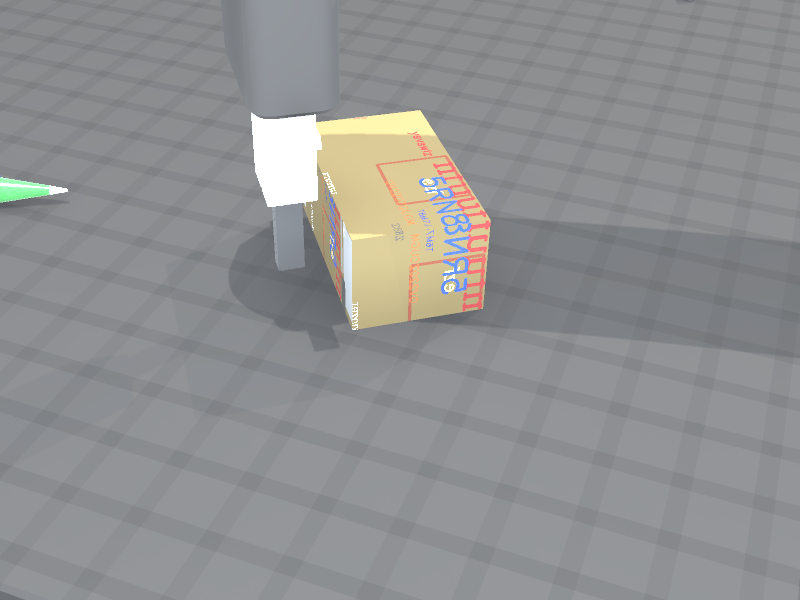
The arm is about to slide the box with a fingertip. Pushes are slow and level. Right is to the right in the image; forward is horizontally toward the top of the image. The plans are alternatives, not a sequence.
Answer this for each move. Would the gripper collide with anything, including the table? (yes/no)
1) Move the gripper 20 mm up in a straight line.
no
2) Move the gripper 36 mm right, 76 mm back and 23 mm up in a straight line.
no
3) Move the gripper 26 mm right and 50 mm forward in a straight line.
yes
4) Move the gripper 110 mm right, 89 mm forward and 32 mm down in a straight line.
yes
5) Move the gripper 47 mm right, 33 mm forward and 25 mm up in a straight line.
yes
